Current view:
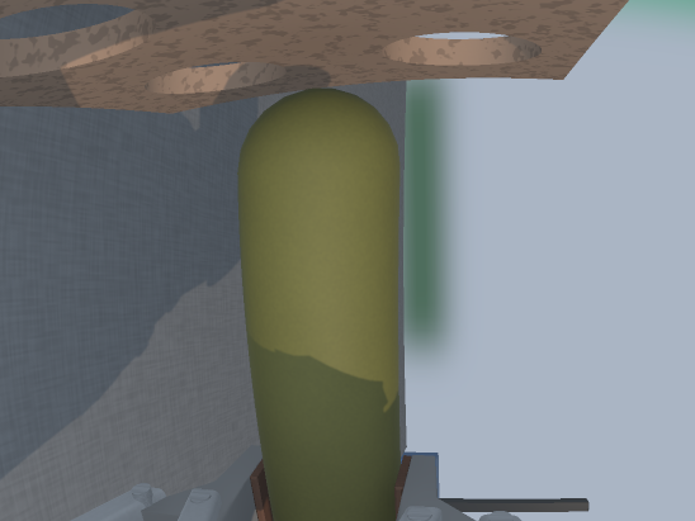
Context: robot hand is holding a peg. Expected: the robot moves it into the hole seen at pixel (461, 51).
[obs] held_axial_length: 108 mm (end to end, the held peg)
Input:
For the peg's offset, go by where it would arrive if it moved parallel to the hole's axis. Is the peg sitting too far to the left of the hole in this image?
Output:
Yes
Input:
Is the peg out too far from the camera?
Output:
No
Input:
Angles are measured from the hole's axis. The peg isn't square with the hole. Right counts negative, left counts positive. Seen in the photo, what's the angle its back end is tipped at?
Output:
3°
